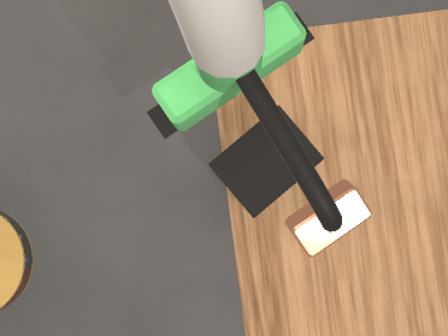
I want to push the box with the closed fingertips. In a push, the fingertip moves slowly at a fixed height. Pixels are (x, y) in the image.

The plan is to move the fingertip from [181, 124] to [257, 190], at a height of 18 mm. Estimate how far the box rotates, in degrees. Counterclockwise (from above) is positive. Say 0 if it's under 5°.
41
